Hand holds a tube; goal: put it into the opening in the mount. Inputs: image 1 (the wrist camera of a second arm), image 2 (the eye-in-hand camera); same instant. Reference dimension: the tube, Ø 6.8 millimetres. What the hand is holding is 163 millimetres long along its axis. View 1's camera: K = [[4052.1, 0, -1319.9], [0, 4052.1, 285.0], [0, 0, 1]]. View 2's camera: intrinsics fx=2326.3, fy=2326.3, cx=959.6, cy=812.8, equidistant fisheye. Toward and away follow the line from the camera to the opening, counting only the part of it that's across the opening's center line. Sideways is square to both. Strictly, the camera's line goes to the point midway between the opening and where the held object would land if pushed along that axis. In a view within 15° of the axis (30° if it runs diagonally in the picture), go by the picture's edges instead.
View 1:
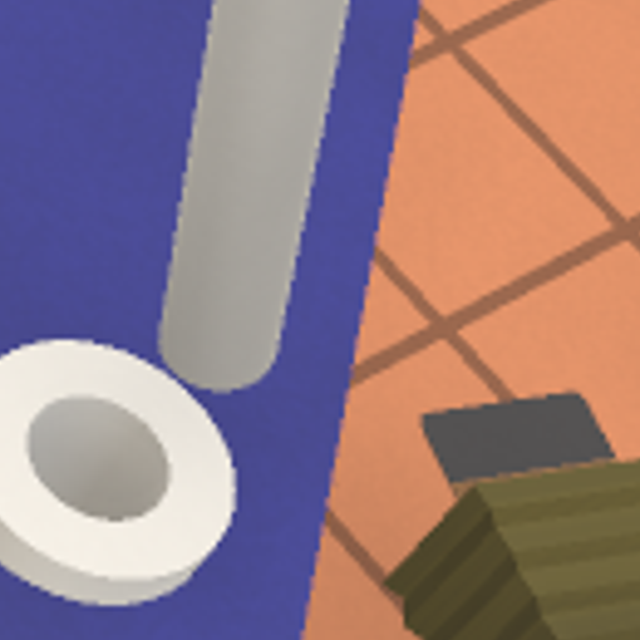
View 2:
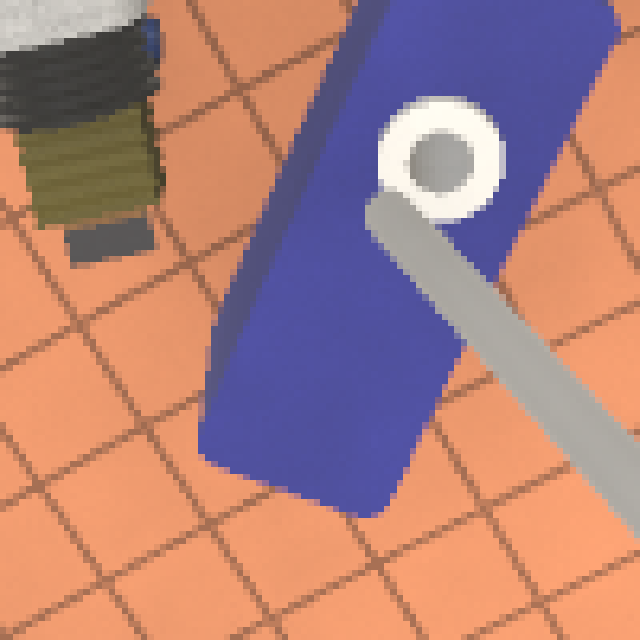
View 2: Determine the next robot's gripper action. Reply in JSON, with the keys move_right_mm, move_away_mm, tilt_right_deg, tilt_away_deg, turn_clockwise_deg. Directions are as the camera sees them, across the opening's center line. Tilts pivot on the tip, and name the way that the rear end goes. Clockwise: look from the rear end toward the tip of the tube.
{"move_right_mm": 7.5, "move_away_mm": -4.9, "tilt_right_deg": -17, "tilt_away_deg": -4, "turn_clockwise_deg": 0}
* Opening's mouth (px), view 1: (98, 457)
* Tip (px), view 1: (217, 343)
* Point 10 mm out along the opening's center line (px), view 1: (163, 372)
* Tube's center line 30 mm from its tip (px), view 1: (272, 48)
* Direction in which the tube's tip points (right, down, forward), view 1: [0.20, 0.56, 0.80]
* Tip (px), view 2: (388, 213)
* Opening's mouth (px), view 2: (440, 162)
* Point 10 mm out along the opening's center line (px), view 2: (443, 186)
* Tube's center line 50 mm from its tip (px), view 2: (522, 361)
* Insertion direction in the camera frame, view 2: [-0.23, -0.55, 0.80]
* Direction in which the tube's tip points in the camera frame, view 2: [-0.51, -0.55, 0.67]
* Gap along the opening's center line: 4.6 mm
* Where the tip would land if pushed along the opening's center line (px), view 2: (387, 202)
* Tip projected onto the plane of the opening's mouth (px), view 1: (186, 383)
